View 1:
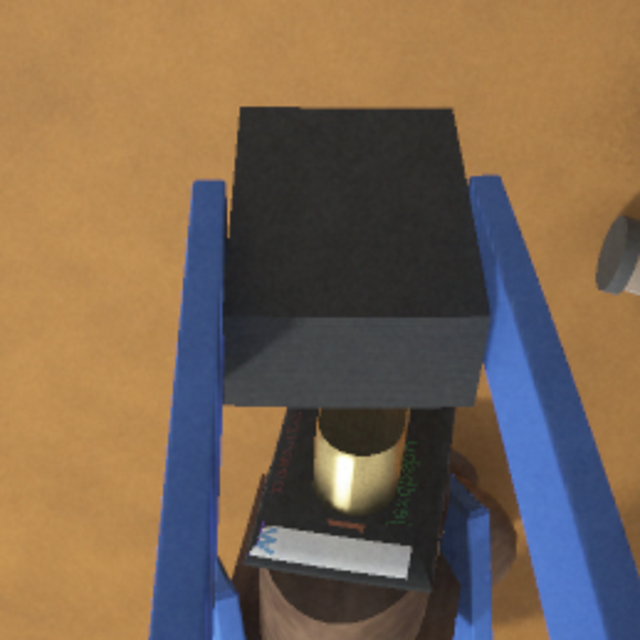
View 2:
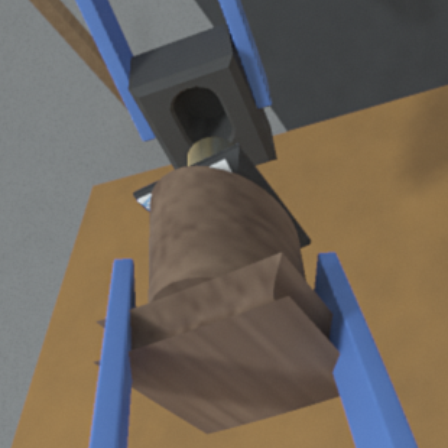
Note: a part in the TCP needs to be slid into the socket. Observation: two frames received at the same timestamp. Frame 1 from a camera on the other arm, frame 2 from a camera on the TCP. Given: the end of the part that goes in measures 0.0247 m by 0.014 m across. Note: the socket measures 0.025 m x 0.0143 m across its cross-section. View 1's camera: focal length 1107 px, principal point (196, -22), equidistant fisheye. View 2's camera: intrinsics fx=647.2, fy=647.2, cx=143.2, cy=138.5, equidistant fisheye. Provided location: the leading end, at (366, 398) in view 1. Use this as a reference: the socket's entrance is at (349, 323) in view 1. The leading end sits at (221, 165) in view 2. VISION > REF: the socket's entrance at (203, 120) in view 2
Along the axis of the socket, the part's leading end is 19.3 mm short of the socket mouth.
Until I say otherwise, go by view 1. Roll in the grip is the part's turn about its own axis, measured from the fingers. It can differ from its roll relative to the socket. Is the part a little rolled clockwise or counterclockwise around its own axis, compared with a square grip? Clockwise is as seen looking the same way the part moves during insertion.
Counterclockwise

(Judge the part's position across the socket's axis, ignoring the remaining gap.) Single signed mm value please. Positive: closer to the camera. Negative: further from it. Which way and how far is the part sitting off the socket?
-2.4

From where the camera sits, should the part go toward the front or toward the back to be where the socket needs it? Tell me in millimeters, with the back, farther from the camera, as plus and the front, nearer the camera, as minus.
-2.4 mm

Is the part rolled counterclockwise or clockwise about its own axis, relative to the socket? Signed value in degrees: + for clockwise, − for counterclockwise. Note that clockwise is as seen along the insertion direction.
-10.1

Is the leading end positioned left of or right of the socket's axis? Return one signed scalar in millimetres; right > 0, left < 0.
3.5

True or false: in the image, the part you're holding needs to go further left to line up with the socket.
True

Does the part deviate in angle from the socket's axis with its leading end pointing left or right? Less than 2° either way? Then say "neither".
neither

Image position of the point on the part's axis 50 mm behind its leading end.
(348, 565)

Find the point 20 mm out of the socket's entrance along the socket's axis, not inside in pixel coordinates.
(342, 411)

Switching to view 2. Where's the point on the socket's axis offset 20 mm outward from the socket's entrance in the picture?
(207, 166)

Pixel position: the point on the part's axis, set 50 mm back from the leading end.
(235, 314)

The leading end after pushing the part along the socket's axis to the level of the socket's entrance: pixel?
(217, 121)

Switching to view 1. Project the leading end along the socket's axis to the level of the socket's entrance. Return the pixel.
(374, 313)

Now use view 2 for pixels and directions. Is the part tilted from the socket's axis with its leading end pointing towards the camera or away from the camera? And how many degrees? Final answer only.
0.0°

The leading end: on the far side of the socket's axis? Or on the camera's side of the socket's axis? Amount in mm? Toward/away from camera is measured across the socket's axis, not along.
Far side, 1.0 mm
